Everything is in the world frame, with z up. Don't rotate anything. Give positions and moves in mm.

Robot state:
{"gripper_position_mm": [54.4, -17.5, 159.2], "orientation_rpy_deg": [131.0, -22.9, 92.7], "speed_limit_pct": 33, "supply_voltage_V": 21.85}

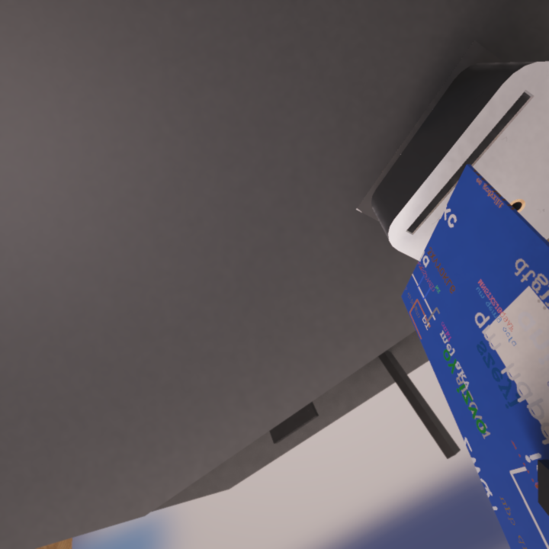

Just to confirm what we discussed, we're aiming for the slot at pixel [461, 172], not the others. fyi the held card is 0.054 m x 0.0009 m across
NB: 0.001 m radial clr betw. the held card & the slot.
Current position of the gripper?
[54.4, -17.5, 159.2]

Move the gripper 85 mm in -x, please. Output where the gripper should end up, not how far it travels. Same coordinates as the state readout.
[-30.6, -17.5, 159.2]

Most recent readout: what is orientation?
[131.0, -22.9, 92.7]
